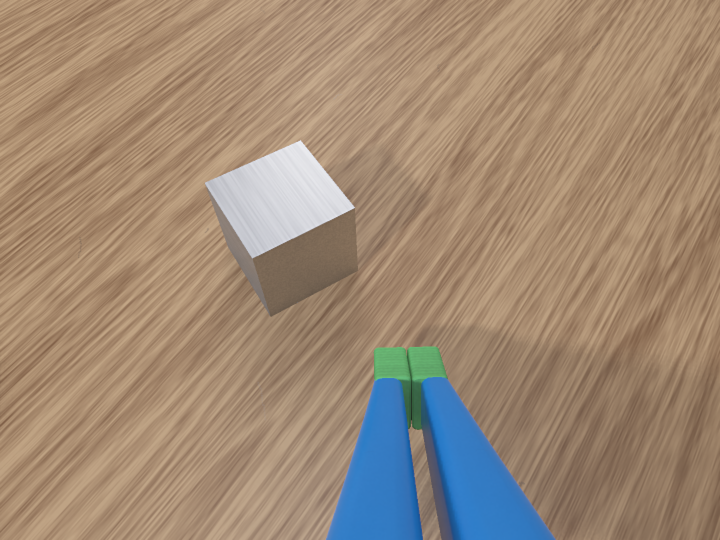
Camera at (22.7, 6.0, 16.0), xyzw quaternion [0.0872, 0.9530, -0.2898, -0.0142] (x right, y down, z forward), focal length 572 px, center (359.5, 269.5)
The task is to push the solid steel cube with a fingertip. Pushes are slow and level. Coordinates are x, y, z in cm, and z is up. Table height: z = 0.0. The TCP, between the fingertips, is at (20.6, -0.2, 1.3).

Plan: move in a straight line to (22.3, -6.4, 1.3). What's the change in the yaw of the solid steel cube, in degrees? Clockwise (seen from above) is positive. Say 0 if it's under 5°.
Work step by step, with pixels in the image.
The push goes from (406, 370) to (316, 209).
In the image, it goes mostly up.
The center of mass is at (285, 229). Projected to the push's height, it's at (286, 235).
The push's line passes right of the center of mass.
Pushing up, right of the center of mass, turns it counterclockwise.
Answer: -46
